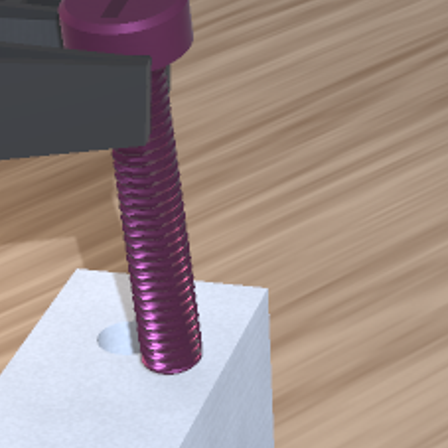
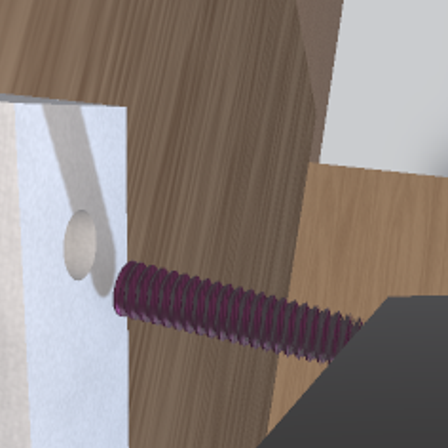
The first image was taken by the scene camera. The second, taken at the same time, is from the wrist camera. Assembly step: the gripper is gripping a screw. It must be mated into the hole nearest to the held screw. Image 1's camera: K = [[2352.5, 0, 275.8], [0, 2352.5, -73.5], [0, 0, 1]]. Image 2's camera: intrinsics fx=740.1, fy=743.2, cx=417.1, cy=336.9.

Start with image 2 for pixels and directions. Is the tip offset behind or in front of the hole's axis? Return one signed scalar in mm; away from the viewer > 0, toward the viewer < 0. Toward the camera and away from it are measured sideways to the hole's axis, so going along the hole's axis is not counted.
11.8
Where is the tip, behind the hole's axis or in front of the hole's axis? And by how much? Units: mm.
Behind, 11.8 mm
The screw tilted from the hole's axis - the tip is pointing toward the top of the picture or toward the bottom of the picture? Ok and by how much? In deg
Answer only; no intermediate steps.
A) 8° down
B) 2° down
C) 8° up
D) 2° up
C
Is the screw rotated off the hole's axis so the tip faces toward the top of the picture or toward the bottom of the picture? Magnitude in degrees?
Up, 8°
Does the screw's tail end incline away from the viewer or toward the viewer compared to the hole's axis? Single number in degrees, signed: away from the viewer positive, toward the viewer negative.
0
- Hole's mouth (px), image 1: [130, 337]
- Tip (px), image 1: [172, 357]
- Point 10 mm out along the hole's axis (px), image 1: [126, 283]
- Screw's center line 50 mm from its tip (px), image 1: [134, 84]
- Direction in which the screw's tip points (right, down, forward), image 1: [0.09, 0.89, 0.45]
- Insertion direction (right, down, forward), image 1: [0.03, 0.94, 0.34]
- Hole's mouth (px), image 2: [80, 245]
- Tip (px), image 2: [124, 287]
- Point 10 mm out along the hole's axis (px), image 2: [145, 252]
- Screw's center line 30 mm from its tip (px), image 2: [297, 329]
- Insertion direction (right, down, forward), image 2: [-0.99, -0.11, 0.00]
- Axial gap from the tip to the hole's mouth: 2.6 mm
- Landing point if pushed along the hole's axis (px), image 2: [109, 286]
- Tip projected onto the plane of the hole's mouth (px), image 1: [173, 371]
